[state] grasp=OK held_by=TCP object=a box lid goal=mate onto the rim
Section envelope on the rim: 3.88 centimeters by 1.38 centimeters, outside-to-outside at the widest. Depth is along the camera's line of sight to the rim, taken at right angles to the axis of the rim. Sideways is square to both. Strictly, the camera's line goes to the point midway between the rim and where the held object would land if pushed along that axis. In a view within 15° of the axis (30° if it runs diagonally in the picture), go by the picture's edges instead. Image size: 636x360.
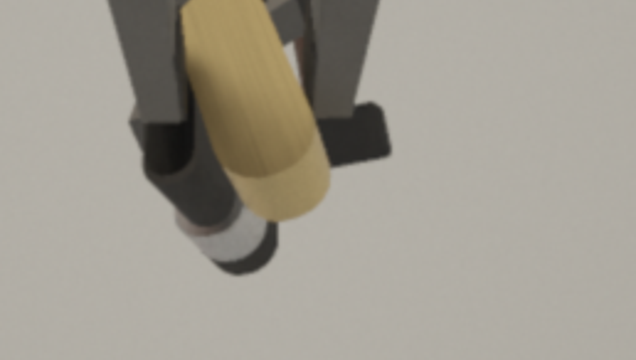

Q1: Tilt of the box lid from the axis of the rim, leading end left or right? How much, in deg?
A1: Left, 4.2 deg
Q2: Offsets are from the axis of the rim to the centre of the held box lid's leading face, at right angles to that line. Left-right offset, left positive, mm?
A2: -14 mm
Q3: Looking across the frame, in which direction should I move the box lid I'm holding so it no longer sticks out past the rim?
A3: To the left.
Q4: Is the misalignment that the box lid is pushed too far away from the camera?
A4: No
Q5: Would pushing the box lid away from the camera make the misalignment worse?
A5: No
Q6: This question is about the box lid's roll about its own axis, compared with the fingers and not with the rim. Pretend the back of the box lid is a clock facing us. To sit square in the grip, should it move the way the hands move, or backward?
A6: It should move the way the hands move, 16.4°.
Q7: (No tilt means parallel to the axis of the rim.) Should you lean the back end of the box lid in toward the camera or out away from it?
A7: away
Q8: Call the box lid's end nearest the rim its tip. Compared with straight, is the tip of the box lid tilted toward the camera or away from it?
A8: The tip is tilted 4.1° away from the camera.
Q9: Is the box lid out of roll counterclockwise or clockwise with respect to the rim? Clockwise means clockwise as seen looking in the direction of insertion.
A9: Counterclockwise
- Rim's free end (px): [170, 110]
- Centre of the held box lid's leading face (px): [263, 124]
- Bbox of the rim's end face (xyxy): [142, 43, 197, 185]
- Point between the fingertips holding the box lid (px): [245, 91]
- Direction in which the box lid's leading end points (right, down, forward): [0.25, 0.52, 0.82]
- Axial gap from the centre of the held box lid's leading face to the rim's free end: 13 mm
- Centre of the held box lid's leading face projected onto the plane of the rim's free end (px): [282, 154]
